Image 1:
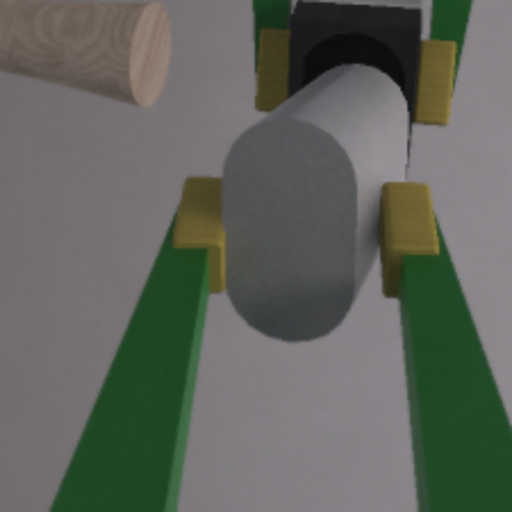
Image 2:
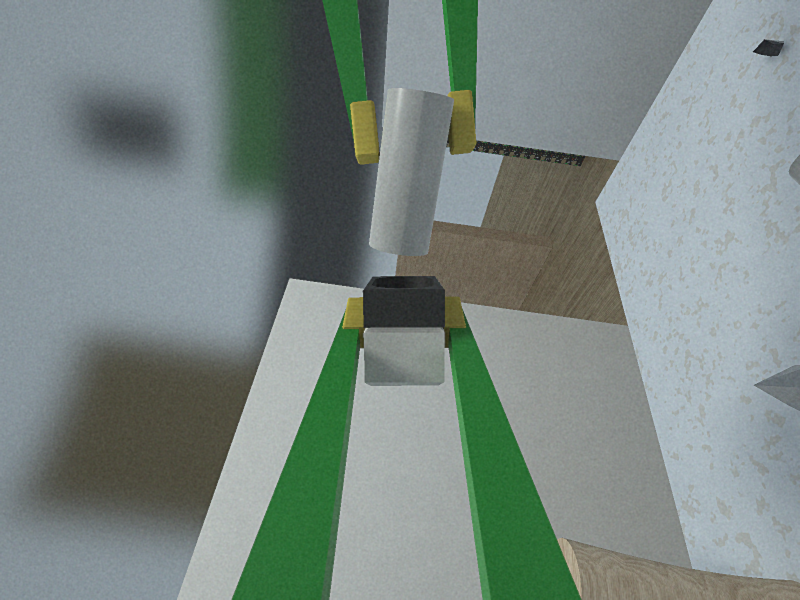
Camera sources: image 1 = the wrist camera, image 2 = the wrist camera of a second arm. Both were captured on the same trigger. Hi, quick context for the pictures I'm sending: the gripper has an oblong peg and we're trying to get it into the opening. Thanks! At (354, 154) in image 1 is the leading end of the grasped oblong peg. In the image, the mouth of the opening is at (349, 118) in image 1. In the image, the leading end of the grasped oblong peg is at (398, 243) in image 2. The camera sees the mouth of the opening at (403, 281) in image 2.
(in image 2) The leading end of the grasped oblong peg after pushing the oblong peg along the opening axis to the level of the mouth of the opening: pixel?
(398, 281)

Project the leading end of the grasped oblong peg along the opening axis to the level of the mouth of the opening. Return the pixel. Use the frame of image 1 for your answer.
(358, 125)

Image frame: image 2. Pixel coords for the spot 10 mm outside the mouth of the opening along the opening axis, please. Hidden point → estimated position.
(403, 253)

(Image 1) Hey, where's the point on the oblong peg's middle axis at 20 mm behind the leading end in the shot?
(330, 182)

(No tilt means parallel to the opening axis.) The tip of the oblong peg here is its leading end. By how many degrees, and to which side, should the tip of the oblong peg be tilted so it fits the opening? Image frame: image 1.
10° to the left

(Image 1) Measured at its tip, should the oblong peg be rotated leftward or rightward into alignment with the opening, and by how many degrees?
Leftward, 10°

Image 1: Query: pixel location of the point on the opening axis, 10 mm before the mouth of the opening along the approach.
(345, 138)

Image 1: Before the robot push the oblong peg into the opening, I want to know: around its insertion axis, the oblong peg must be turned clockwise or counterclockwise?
Clockwise

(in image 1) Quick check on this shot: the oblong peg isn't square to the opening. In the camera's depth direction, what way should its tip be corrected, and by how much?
Toward the camera, 10°

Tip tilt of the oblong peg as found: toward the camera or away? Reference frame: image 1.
As found, the tip is tilted 10° away from the camera.

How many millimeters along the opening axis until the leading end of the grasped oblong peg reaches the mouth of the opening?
13.7 mm

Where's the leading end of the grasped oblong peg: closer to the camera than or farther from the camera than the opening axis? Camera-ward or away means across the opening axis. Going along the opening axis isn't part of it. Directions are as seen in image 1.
Farther

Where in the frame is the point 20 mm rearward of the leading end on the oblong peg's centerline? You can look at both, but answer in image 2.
(406, 186)
